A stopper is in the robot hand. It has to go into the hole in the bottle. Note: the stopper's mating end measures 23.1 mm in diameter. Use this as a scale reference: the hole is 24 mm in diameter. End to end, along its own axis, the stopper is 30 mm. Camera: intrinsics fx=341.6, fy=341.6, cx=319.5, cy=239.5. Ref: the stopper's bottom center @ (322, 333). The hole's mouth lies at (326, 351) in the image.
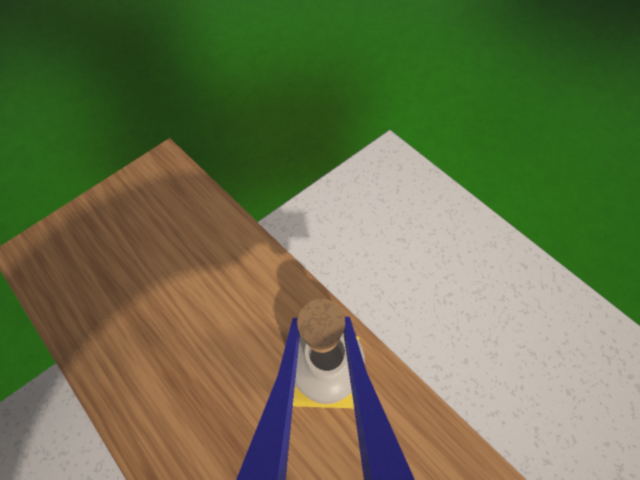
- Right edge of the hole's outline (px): (344, 351)
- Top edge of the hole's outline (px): (326, 333)
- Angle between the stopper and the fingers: 39 degrees
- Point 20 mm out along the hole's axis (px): (326, 346)
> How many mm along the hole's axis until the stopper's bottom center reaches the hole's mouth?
Can't tell exactly from nearly end-on: roughly 12 to 37 mm. A look from the side would help.
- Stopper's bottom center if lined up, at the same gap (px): (326, 344)
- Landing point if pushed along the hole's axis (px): (322, 342)
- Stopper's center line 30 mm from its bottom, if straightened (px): (321, 322)
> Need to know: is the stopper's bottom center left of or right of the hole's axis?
Left
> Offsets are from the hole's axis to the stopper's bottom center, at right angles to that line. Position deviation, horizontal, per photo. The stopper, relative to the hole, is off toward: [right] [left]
Left
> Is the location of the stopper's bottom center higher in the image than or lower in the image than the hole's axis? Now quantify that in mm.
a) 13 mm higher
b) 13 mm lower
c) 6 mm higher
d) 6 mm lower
c
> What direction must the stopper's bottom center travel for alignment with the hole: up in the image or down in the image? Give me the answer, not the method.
Down
